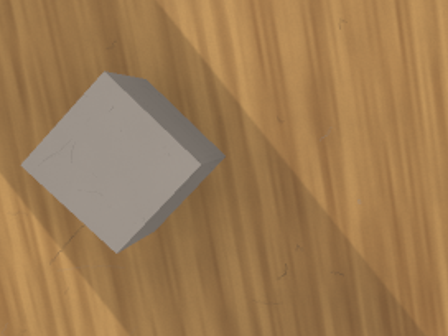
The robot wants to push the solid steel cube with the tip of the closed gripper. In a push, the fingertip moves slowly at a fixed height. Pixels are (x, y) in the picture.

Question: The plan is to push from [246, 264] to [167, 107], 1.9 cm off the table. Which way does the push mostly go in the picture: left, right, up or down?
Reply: up

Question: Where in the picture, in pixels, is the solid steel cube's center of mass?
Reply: [132, 160]

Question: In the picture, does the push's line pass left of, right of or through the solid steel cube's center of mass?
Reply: Right of it

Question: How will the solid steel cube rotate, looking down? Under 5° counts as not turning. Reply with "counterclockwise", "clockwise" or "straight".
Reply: counterclockwise
